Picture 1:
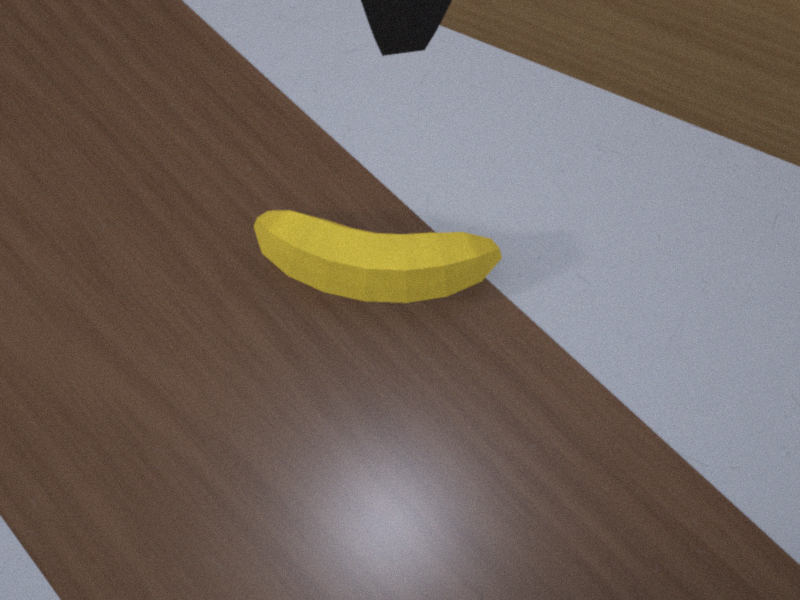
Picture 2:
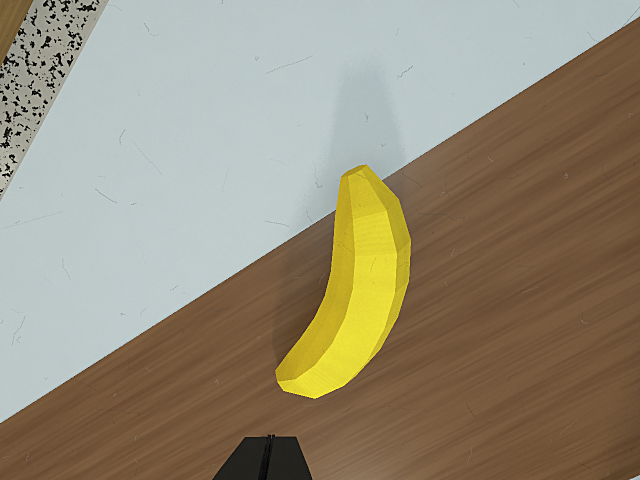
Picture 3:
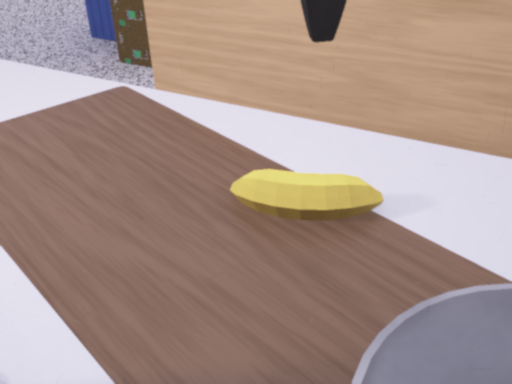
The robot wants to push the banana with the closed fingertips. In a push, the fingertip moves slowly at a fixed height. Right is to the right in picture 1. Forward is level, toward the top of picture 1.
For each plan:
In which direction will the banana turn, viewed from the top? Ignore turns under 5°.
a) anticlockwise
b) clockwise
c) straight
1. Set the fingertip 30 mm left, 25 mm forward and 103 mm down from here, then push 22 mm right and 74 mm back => a
